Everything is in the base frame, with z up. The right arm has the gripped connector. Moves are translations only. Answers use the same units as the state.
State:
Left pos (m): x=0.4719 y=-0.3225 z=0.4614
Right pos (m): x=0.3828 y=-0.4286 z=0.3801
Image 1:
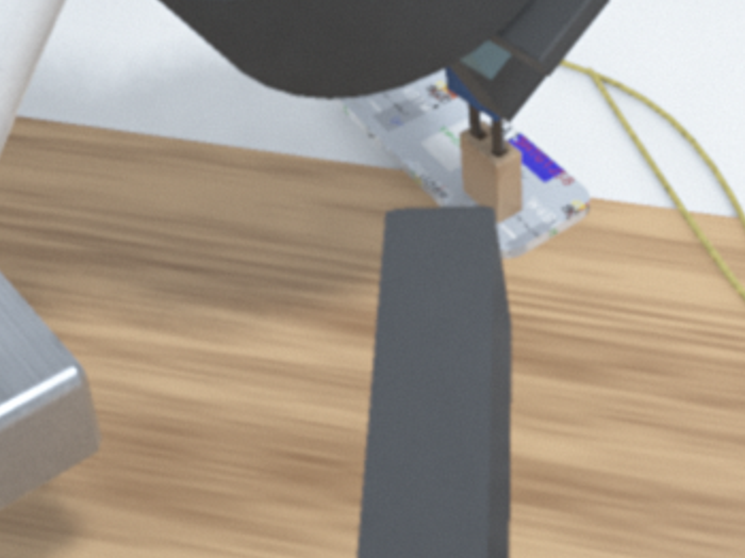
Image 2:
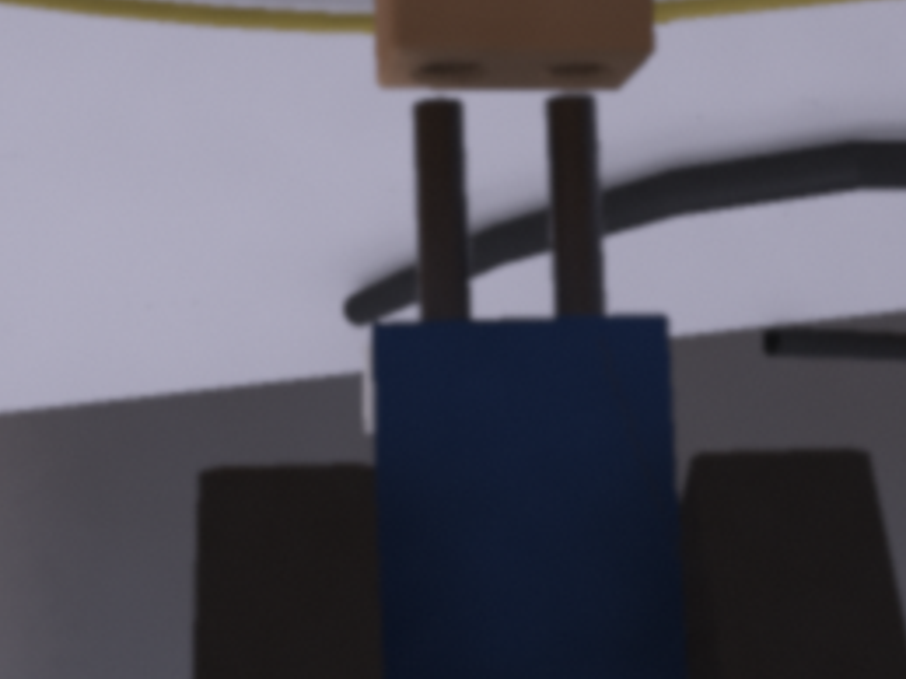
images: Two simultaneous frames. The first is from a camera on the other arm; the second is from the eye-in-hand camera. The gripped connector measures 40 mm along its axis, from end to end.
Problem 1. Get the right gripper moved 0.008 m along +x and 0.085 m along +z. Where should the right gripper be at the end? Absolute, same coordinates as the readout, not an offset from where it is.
x=0.3908 y=-0.4286 z=0.4651
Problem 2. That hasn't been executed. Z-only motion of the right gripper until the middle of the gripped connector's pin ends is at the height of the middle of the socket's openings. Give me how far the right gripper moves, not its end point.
x=0.0000 y=0.0000 z=-0.0022
